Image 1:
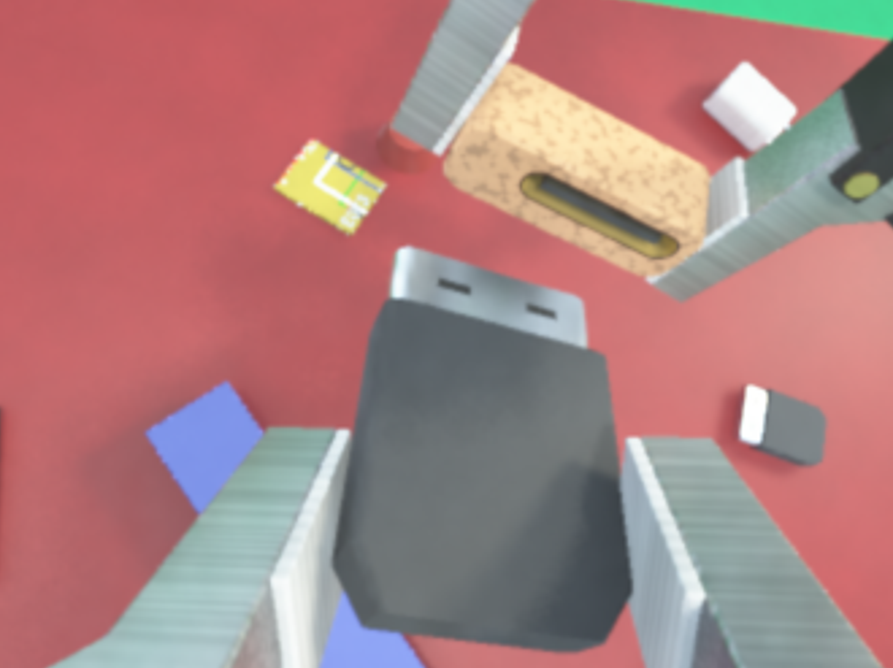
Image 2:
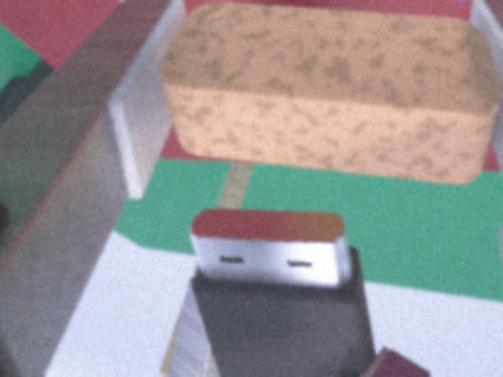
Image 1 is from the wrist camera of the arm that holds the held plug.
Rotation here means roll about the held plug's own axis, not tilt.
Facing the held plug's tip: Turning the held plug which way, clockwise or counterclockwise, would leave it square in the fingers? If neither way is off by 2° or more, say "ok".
Clockwise
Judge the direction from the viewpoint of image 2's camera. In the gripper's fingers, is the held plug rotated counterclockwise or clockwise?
Counterclockwise
